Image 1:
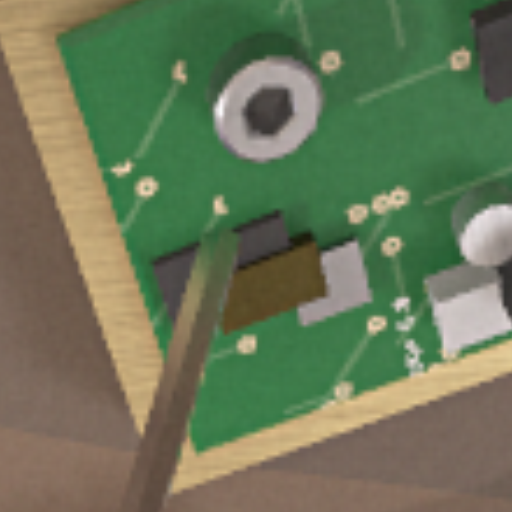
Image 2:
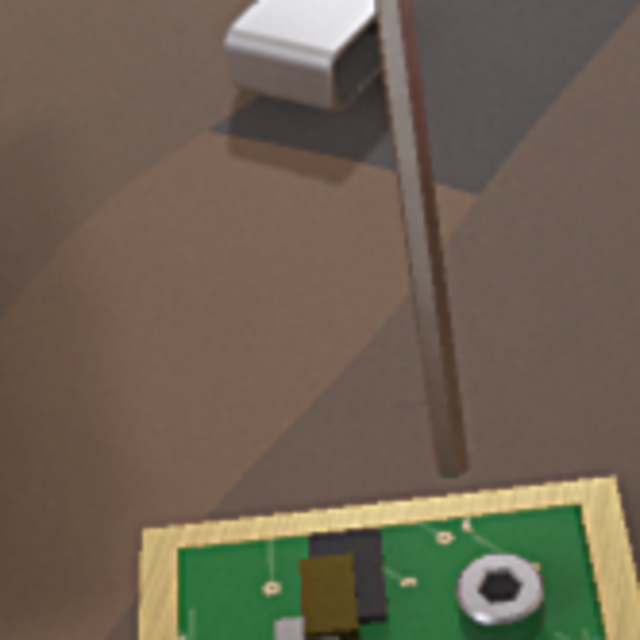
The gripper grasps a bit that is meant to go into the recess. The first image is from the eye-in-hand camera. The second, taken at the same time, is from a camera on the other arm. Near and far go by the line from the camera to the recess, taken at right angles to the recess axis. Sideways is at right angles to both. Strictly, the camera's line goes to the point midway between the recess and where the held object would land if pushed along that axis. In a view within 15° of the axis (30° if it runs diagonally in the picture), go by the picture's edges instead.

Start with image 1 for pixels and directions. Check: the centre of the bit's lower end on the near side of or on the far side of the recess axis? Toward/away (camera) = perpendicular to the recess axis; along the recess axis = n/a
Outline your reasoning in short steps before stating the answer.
Image 1: tip at (221, 241), recess at (270, 113)
Image 2: tip at (452, 471), recess at (499, 585)
Let g be the gap along the axis, d the offset away from image 1's camera, and s the offset to the right in image 1
s ≈ -6.0 mm
In image 1 it looks 6.7 mm out along the axis: 0.46 g + 0.89 d + 0.03 s = 6.7
In image 2 it looks 10.2 mm out along the axis: 0.61 g - 0.07 d - 0.79 s = 10.2
Solving: g = 9.3 mm, d = 2.9 mm
=> far side
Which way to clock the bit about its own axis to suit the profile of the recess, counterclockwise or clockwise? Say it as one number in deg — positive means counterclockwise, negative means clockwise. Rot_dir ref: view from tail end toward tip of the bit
19
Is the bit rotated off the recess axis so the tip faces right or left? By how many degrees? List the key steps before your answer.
Tip at (221, 241)
20 mm back along its center line: (168, 422)
If it were straight, that would be at (265, 390)
The difference has a component of 102.3 px left
At about 15.41 px/mm, that's 102.3 / 15.41 = 6.6 mm
Its tail end leans asin(6.6 / 20) = 19° that way, so its tip points right
=> right, 19 deg
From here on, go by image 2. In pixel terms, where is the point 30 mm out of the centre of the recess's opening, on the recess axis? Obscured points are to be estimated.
(483, 343)
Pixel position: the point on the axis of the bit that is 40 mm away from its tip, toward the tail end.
(395, 23)
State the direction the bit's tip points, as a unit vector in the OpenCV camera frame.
[0.11, 0.90, 0.42]
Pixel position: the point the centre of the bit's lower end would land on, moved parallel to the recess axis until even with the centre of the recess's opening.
(459, 539)
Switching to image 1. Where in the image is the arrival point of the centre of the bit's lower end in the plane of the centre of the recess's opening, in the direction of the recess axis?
(203, 180)
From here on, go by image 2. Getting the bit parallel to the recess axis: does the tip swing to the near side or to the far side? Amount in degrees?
far side, 19 deg
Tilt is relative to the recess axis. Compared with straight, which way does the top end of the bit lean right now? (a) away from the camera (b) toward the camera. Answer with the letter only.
a
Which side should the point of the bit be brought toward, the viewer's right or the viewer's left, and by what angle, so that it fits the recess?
The viewer's left, 2°
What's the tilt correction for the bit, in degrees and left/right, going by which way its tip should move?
2° left
